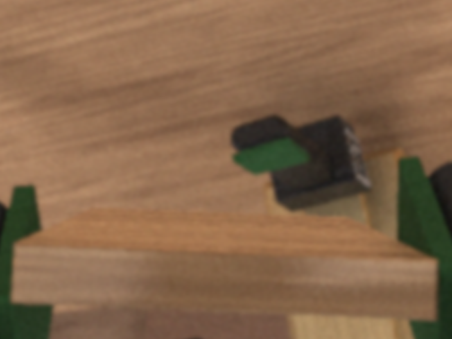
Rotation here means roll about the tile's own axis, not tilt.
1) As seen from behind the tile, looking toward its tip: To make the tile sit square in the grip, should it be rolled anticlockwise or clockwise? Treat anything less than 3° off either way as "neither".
Anticlockwise
